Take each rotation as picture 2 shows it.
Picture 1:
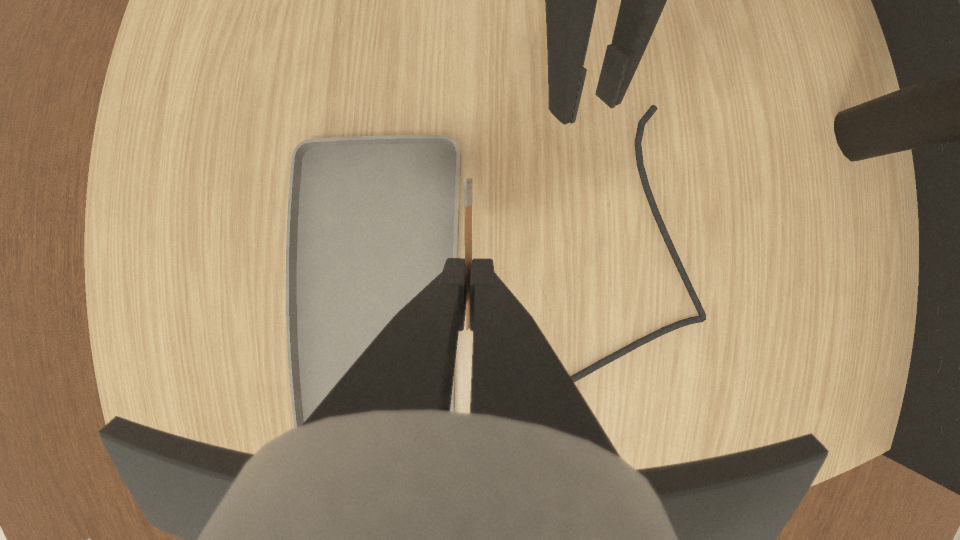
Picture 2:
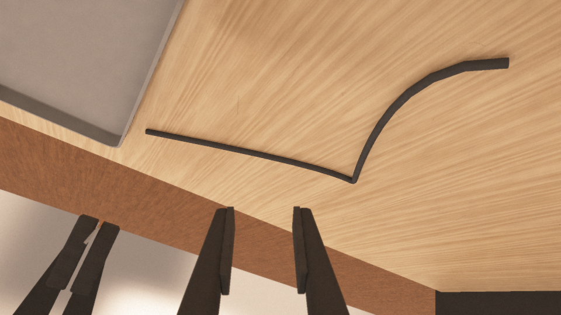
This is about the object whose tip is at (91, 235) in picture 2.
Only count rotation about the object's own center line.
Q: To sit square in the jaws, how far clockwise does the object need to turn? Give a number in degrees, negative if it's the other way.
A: -16
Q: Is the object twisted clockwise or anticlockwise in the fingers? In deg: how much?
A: clockwise, 16°
